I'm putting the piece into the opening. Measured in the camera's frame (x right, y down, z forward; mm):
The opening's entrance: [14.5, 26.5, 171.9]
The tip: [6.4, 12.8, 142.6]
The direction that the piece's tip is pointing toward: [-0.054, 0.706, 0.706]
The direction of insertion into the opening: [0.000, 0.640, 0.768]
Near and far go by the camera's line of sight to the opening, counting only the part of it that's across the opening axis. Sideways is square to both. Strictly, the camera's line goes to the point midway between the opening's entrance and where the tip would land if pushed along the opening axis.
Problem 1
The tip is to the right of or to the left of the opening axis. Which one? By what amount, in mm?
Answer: Left, 7.1 mm
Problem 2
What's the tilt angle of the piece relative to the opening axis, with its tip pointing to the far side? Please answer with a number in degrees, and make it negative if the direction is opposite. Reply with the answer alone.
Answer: -6
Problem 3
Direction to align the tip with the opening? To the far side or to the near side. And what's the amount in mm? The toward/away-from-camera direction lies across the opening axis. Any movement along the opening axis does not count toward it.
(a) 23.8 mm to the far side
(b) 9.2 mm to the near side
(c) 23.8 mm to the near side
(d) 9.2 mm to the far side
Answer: d
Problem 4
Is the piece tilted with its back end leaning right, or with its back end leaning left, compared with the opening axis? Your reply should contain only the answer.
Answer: Right
